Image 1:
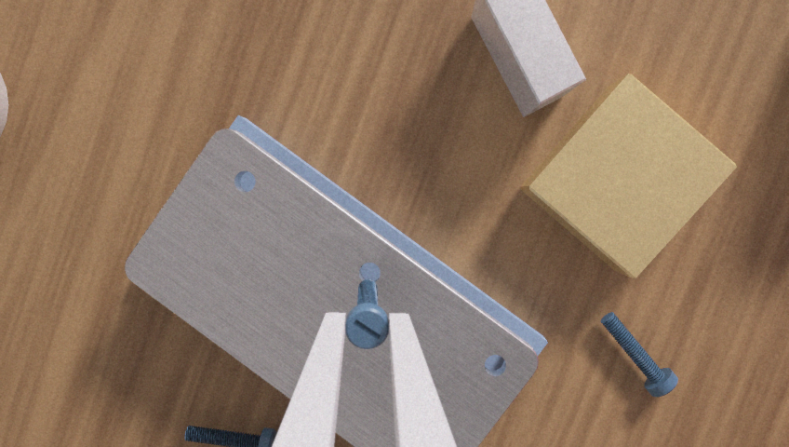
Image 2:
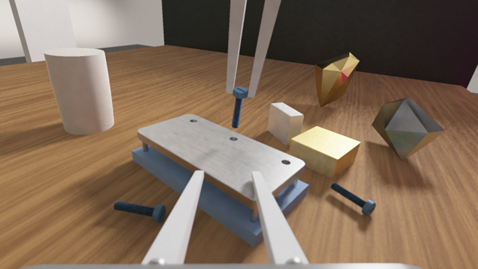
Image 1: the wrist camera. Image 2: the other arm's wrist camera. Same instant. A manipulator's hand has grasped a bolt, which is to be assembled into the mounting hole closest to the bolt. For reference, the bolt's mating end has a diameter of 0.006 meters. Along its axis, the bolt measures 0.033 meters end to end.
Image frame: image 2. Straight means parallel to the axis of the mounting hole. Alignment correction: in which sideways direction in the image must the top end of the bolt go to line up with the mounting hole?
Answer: Left

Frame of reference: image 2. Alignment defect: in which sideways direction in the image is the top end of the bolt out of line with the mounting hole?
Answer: Right

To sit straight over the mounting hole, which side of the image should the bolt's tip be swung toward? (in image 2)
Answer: Right

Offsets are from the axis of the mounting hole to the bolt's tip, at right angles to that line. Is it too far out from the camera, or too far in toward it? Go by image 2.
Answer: Too far in toward the camera, 3.0 mm.

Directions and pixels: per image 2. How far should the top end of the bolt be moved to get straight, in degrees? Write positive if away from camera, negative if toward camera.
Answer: +10°

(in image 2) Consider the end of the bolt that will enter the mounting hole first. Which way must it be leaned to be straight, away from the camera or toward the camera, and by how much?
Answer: Toward the camera, 10°
